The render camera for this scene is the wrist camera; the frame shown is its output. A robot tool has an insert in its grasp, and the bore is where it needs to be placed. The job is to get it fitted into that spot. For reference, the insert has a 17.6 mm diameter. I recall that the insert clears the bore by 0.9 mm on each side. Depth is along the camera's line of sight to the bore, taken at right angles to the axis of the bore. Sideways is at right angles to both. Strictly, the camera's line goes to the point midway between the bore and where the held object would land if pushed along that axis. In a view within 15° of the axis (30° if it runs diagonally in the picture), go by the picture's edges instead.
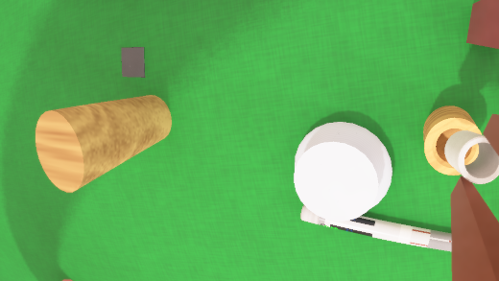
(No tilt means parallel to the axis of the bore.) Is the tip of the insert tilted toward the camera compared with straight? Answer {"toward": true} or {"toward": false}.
{"toward": false}
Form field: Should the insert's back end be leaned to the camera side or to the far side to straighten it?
The back end should be leaned 8° to the far side.
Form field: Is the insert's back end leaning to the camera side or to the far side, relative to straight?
The back end leans 8° to the camera side.
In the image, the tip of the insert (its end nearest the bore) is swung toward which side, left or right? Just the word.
left
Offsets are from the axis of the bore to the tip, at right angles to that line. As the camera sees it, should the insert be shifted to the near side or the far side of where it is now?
the far side
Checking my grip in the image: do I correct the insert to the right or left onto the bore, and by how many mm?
Left, 3.9 mm
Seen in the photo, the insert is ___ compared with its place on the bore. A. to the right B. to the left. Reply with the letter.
A
